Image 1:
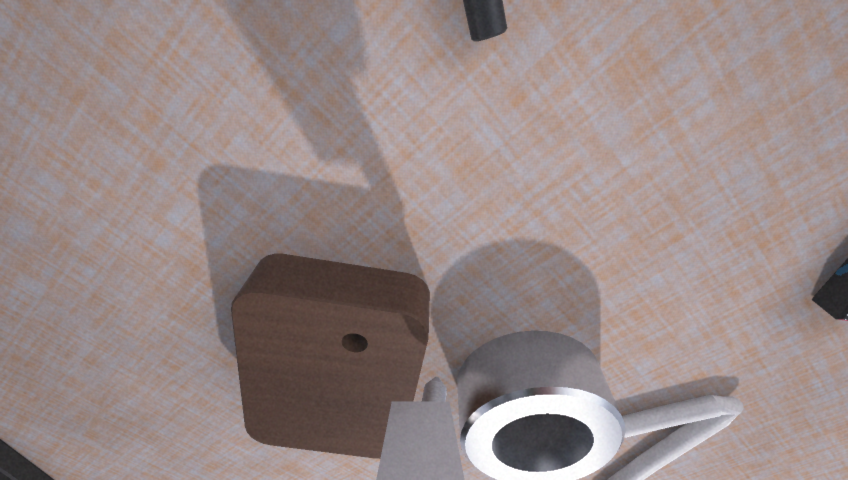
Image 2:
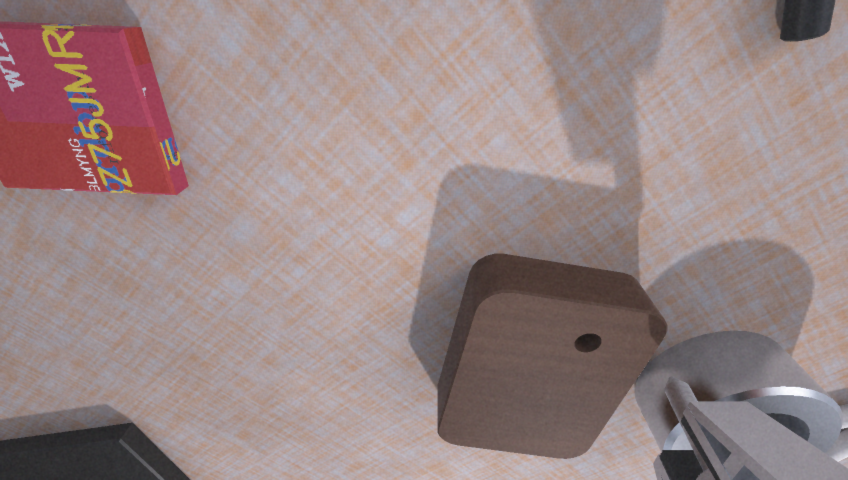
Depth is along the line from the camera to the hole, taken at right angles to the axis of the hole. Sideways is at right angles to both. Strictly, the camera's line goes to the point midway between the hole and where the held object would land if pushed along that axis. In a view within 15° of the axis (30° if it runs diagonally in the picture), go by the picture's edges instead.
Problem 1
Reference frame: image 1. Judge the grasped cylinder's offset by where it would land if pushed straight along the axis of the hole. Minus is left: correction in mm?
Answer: -18.1 mm
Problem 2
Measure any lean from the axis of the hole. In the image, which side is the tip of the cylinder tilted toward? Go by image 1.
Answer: Right
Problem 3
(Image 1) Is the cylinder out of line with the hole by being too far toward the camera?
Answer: No
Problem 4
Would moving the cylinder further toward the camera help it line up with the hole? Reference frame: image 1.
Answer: Yes
